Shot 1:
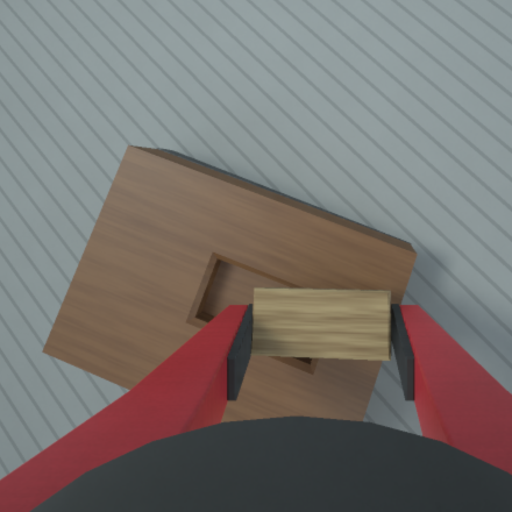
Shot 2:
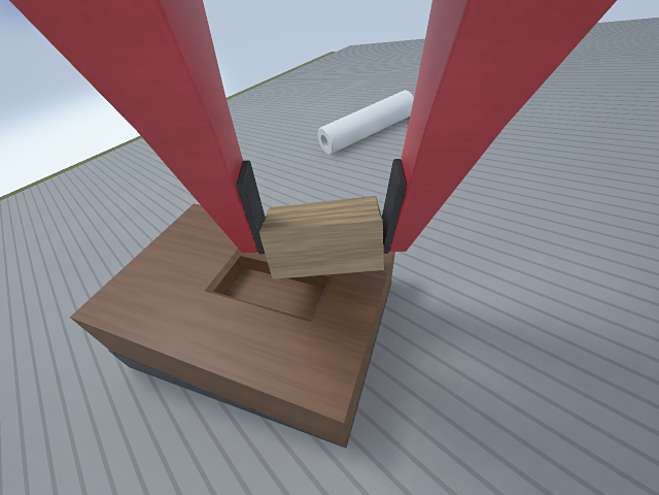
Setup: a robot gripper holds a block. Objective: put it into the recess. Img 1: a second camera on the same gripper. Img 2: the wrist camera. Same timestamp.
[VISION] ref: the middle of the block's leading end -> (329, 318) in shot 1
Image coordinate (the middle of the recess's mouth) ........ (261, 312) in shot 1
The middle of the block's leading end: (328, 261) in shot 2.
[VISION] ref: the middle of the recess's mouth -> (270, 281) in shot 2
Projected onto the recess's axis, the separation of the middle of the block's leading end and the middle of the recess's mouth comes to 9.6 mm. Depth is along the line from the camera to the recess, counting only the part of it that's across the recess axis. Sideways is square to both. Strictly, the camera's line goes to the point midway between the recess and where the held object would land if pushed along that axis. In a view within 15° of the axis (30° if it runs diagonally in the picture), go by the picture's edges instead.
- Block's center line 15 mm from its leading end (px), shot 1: (322, 321)
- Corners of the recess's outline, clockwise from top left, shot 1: (215, 259), (331, 304), (309, 367), (192, 319)
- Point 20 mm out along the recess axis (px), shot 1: (248, 329)
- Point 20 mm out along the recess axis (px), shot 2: (259, 245)
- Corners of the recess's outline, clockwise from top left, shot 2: (239, 252), (329, 274), (309, 316), (211, 288)
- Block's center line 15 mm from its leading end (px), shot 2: (322, 227)
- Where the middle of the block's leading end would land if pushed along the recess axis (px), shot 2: (329, 277)
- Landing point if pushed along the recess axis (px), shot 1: (331, 310)
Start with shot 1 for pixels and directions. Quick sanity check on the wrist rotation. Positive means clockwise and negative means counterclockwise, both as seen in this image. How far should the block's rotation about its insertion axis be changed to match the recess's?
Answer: 20°
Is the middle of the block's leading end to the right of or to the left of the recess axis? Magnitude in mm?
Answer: 21 mm right
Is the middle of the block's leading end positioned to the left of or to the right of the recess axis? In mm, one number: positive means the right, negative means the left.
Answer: 21
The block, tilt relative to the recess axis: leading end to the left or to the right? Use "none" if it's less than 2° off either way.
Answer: Right
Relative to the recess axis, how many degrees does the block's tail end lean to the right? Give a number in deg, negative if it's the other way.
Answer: -8
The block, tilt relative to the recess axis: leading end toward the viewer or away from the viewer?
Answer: Away
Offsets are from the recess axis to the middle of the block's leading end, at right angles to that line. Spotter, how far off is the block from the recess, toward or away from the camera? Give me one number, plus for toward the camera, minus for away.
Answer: +12 mm
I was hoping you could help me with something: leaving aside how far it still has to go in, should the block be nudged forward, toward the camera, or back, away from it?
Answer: back
